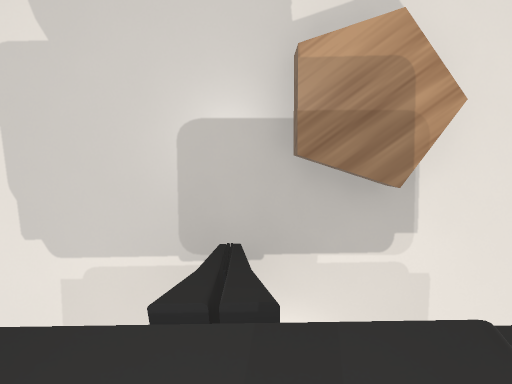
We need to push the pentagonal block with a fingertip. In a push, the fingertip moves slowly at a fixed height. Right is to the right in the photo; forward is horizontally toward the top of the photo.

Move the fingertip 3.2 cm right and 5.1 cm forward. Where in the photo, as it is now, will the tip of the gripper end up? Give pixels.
(334, 94)

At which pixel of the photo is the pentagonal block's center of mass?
(367, 102)

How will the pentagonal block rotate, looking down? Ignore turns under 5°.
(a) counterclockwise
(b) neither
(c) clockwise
c
